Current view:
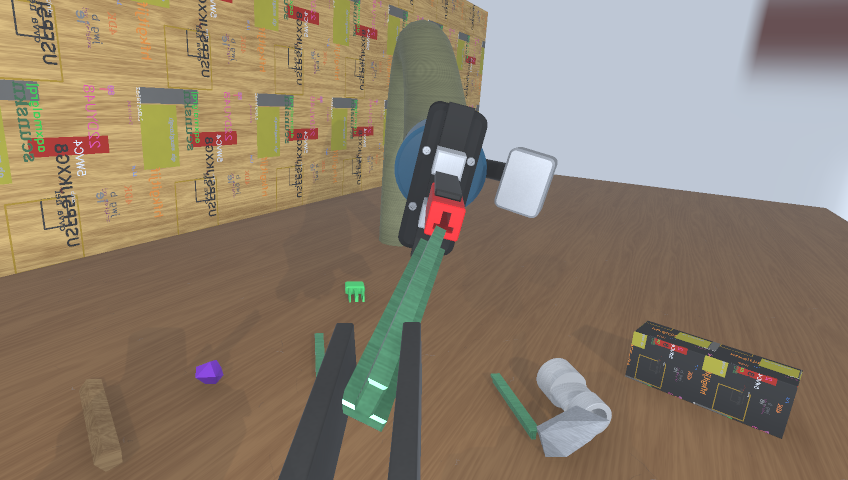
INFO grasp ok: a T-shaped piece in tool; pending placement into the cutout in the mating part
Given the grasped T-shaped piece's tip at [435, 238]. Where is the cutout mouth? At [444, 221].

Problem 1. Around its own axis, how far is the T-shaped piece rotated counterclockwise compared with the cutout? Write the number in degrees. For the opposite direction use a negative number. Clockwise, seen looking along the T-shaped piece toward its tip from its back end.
-11

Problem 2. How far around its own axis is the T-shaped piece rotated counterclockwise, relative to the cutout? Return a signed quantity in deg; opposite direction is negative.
-11

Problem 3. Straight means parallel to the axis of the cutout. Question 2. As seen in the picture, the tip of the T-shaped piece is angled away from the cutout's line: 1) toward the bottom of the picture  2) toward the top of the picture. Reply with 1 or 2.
2

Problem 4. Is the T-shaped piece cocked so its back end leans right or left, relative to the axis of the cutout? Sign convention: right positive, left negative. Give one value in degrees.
-8

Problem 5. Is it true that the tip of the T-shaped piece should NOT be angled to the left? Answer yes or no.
no

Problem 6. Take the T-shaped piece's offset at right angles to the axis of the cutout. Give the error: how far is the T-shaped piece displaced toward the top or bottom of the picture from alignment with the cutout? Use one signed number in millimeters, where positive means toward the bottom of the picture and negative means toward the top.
-10 mm

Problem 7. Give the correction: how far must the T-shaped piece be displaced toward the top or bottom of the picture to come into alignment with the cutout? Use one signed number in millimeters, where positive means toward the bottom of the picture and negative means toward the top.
+10 mm

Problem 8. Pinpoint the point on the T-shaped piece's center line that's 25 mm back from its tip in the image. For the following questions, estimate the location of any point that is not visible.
[423, 269]

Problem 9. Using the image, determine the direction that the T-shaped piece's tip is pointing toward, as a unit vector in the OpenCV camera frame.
[0.16, -0.32, 0.93]

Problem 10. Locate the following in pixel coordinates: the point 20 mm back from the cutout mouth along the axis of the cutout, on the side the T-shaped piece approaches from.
[445, 235]

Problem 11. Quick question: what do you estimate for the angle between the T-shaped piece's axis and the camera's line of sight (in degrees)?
20

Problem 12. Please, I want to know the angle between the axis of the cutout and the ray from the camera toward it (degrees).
15

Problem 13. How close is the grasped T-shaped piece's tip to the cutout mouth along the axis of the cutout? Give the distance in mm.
58 mm

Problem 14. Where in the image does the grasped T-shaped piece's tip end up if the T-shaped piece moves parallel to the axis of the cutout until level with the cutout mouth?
[435, 198]

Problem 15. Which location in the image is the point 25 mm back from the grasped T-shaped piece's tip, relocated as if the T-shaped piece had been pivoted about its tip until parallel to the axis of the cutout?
[435, 266]
